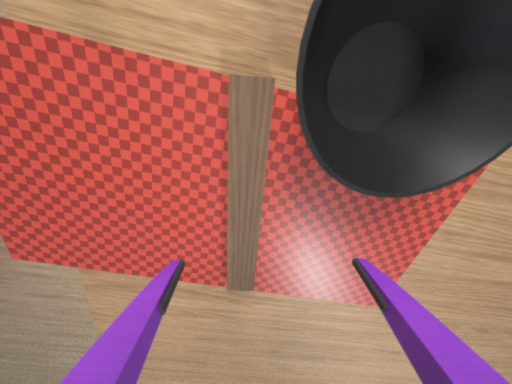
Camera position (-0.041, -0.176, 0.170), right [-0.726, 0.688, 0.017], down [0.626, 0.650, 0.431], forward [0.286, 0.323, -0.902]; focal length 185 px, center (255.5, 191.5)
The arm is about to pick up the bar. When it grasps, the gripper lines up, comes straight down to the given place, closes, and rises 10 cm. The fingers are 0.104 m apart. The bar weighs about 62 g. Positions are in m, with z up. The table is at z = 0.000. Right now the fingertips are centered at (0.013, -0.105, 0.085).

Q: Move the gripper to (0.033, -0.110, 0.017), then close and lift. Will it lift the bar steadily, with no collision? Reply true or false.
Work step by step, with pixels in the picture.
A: Open fingertips: (190, 215) and (297, 215)
Their height above the table: 0.017 m
Way in: clear.
Between the pads: nothing. They close 0.004 m short of it.
Answer: false

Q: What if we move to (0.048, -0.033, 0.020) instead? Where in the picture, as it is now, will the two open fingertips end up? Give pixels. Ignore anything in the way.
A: (237, 267) and (329, 266)

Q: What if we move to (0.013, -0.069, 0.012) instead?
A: (236, 226) and (336, 225)
